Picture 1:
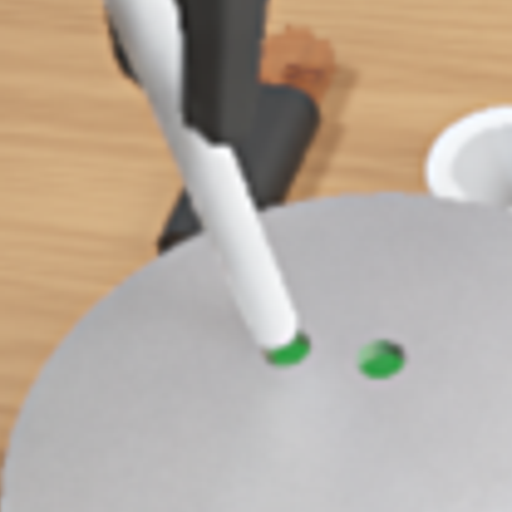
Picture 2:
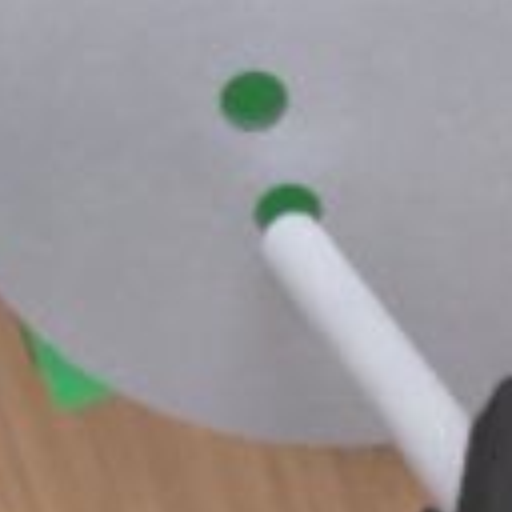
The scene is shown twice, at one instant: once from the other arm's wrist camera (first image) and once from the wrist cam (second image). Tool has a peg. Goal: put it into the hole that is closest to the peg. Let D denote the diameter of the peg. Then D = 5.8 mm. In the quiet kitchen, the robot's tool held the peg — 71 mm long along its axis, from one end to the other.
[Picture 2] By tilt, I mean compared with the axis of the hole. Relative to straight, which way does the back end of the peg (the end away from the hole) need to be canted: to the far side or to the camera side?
Far side
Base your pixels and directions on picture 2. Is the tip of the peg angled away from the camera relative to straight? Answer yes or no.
yes
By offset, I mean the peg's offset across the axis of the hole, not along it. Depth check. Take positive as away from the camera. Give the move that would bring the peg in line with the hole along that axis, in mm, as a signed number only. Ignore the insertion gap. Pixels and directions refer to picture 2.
-1.2
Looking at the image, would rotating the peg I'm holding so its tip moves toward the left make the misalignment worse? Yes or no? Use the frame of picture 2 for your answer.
Yes
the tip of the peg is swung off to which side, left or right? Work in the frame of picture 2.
left
